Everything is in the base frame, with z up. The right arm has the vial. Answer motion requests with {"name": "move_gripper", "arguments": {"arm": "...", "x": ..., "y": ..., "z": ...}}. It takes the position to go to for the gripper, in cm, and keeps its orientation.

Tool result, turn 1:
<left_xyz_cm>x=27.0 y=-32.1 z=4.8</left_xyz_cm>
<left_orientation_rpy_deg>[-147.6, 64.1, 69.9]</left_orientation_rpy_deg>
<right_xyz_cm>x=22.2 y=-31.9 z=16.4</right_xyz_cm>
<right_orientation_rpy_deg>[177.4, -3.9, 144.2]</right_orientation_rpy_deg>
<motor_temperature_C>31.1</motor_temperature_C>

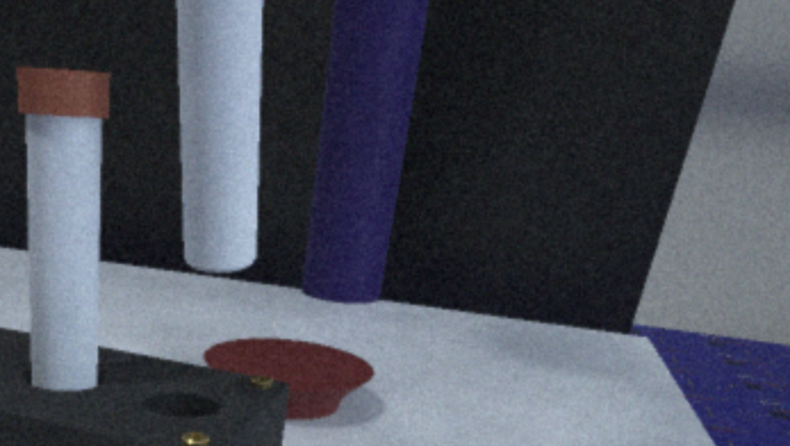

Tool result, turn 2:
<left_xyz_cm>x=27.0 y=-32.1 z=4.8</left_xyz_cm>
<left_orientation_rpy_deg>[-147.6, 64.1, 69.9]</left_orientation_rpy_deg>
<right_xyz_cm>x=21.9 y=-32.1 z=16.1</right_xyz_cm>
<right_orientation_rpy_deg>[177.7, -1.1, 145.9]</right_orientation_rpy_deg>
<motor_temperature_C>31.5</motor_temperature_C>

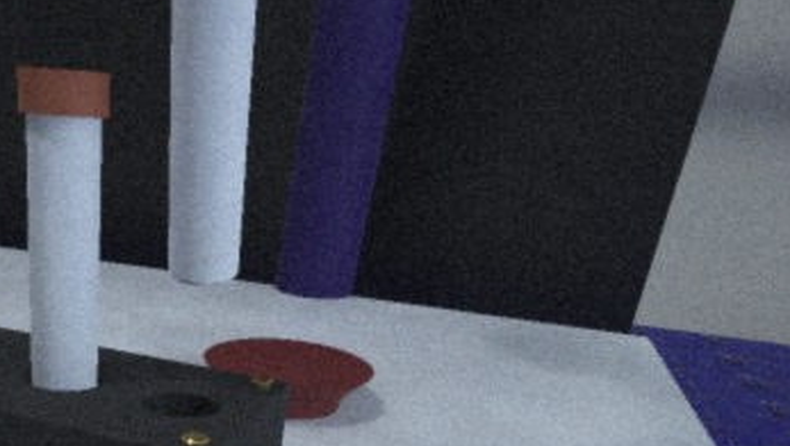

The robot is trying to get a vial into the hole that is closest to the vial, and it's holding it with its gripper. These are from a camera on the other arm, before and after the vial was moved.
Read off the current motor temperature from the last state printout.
31.5 C
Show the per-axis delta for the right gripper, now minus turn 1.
x=-0.3 y=-0.2 z=-0.3
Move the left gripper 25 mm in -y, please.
{"name": "move_gripper", "arguments": {"arm": "left", "x": 27.0, "y": -34.6, "z": 4.8}}
